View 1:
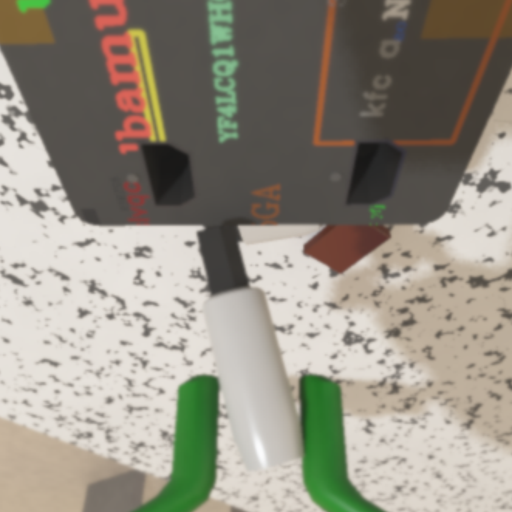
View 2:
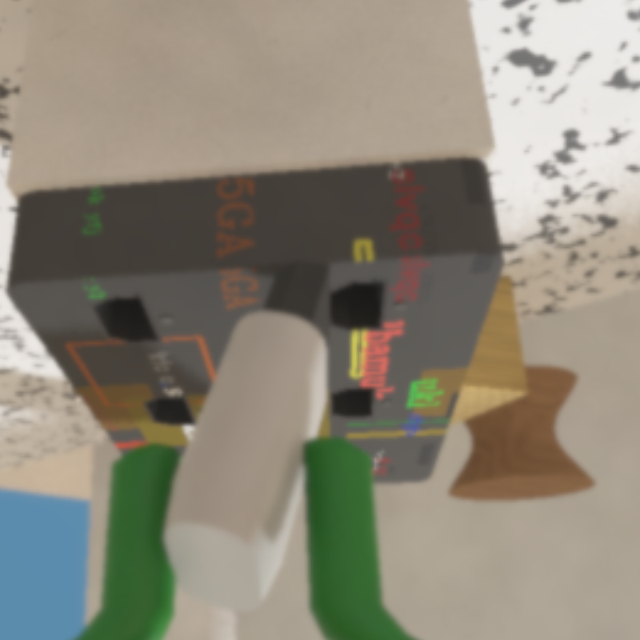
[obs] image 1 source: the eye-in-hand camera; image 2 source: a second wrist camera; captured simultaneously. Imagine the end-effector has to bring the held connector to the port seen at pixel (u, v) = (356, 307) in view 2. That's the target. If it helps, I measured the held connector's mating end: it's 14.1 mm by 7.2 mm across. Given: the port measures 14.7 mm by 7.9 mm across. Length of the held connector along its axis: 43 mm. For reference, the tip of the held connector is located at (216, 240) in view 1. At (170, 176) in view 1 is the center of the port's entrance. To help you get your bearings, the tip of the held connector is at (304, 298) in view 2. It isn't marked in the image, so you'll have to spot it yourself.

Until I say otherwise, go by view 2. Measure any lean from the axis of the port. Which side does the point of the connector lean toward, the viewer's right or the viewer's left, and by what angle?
The viewer's right, 14°
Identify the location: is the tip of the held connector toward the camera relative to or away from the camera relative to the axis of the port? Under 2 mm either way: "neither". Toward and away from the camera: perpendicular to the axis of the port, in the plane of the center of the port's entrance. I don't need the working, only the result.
Toward
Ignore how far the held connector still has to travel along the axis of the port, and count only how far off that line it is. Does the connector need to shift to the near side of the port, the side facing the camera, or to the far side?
far
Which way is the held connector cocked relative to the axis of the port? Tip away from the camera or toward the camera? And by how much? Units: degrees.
Away, 19°
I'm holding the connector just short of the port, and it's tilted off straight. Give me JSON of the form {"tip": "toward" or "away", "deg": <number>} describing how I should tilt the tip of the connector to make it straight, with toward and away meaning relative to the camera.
{"tip": "toward", "deg": 19}
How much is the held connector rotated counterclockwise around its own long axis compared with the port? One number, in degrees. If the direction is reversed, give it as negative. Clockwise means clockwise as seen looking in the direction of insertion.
0
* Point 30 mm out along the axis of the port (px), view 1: (152, 321)
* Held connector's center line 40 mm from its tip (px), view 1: (269, 446)
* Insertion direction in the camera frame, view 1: [0.01, -0.86, 0.52]
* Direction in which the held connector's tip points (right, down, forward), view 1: [-0.25, -0.94, 0.22]
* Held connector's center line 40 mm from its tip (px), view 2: (221, 547)
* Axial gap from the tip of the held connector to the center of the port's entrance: 4.7 mm
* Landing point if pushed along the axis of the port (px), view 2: (303, 269)
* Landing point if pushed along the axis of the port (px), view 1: (217, 221)
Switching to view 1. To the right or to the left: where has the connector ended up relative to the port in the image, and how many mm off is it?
To the right, 9.5 mm
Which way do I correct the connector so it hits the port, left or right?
left
